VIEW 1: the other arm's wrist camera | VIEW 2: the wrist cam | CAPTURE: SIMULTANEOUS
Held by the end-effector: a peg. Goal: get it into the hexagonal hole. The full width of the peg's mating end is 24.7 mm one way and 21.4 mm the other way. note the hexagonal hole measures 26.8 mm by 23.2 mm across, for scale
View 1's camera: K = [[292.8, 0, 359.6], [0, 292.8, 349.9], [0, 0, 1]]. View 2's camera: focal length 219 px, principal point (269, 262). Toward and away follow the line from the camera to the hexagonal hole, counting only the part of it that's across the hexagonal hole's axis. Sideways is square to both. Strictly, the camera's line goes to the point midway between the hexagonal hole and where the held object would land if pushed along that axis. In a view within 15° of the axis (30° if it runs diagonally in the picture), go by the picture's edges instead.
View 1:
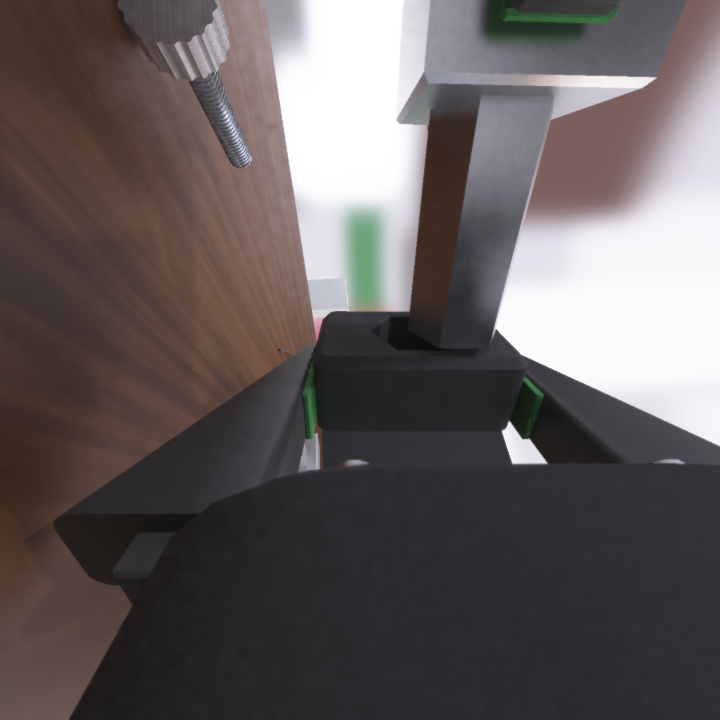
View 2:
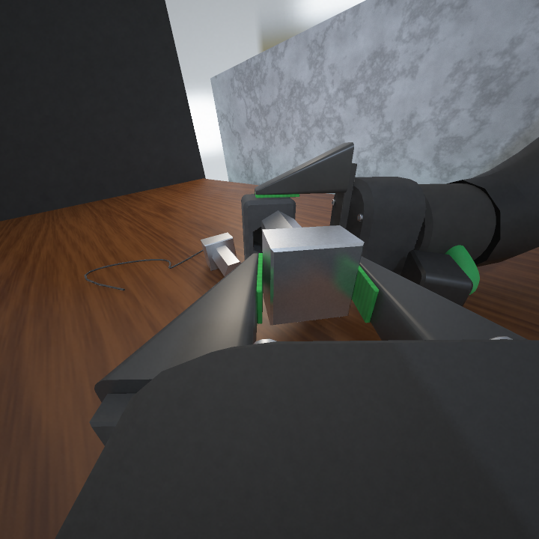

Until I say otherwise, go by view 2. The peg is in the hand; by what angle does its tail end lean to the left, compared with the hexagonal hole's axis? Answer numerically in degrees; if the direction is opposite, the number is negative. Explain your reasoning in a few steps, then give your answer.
Tip at (277, 228)
50 mm back along its center line: (299, 263)
If it were straight, that would be at (300, 263)
The difference has a component of 0.5 px to the left
At about 2.17 px/mm, that's 0.5 / 2.17 = 0.2 mm
Its tail end leans asin(0.2 / 50) = 0° that way
So: 0

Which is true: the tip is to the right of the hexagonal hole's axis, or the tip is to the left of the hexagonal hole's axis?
Right

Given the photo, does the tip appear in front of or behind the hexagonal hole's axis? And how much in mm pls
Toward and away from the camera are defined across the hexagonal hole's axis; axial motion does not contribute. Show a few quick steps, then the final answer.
View 2: tip at (277, 228), hexagonal hole at (270, 240)
View 1: tip at (451, 330), hexagonal hole at (416, 330)
Let g be the gap along the axis, d the offset away from view 2's camera, and s the offset to the right in view 2
s ≈ 8.0 mm
In view 2 it looks -4.7 mm out along the axis: 0.41 g + 0.91 d - 0.06 s = -4.7
In view 1 it looks 1.1 mm out along the axis: 0.91 g - 0.28 d - 0.32 s = 1.1
Solving: g = 2.3 mm, d = -5.7 mm
So: In front, 5.7 mm

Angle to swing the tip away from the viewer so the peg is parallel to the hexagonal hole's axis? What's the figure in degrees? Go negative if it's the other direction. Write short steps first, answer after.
If it were straight, the peg would be seen about 23° from end-on
It's seen about 22° from end-on
Its tail end leans 23 - 22 = 1° toward the viewer, so its tip points away from the viewer
So: -1

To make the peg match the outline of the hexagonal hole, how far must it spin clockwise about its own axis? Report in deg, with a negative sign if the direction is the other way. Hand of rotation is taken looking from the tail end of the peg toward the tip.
0

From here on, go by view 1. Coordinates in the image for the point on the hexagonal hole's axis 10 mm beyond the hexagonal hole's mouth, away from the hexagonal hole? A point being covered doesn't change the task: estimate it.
(420, 298)

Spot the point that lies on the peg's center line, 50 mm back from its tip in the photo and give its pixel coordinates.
(493, 99)

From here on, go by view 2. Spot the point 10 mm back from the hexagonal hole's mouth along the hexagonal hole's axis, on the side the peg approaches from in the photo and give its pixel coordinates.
(273, 246)

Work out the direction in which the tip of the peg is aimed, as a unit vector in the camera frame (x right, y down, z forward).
[-0.17, -0.46, 0.87]

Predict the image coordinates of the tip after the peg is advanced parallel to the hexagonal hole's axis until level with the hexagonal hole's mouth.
(277, 227)

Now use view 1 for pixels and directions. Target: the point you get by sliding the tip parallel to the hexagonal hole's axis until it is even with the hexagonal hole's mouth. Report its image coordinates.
(450, 337)

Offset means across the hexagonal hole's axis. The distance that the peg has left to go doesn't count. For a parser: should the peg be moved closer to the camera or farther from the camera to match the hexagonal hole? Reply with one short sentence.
It should be moved farther from the camera.

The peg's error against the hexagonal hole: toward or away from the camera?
Toward

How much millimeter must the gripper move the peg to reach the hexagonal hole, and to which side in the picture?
9.7 mm to the left

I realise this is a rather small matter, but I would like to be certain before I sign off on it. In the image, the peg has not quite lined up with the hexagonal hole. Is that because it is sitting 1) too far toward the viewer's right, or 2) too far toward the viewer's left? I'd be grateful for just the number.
1
